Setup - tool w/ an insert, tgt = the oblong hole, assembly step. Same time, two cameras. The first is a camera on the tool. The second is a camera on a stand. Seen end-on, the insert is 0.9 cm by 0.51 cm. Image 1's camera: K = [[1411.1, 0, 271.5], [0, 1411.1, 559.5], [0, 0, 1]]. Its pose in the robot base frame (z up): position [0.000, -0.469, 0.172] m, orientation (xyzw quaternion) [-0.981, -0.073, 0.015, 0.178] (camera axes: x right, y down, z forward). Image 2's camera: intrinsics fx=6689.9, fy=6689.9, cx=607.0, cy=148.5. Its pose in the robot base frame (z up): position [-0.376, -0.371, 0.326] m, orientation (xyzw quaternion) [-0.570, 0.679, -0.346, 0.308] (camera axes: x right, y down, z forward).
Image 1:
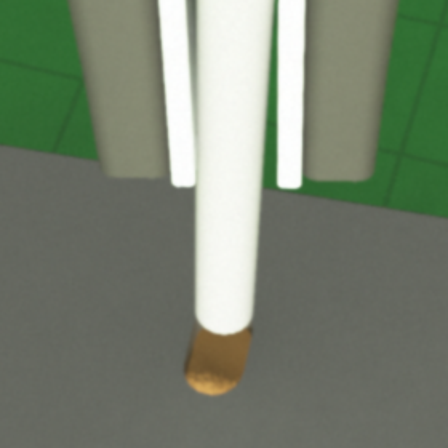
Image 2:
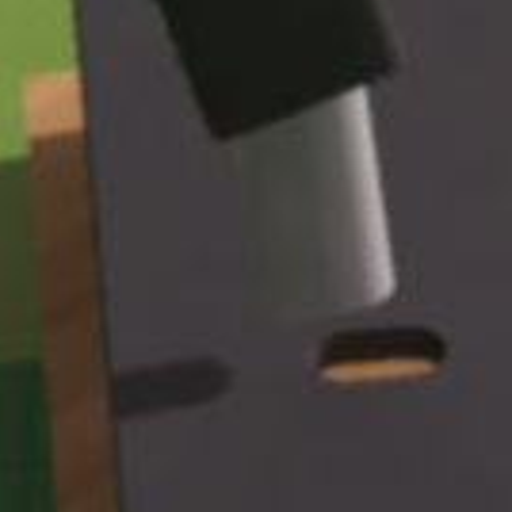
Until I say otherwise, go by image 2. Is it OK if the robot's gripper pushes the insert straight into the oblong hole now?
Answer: Not yet. Swing the insert's upper end 4 degrees right and 2 degrees to the near side, pivoting on its lower end. Roll it 10 degrees clockwise, as seen from its upper end. Shift the insert 3.1 mm right. Then slide it straight in.
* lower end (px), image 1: (225, 290)
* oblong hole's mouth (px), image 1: (218, 348)
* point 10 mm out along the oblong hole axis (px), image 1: (213, 290)
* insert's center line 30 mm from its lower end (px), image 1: (234, 40)
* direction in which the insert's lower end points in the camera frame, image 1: [-0.05, 0.41, 0.91]
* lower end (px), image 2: (327, 295)
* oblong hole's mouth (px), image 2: (377, 352)
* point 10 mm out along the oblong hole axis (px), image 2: (370, 232)
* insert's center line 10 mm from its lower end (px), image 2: (308, 170)
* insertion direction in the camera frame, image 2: [0.02, 0.82, 0.57]
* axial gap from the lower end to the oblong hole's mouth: 5.0 mm
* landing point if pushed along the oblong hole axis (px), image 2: (330, 355)
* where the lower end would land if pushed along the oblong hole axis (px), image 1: (226, 319)
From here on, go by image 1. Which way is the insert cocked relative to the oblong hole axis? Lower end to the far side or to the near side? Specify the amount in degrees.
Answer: near side, 4 degrees
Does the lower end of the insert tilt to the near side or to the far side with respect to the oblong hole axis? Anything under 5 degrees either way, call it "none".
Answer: none
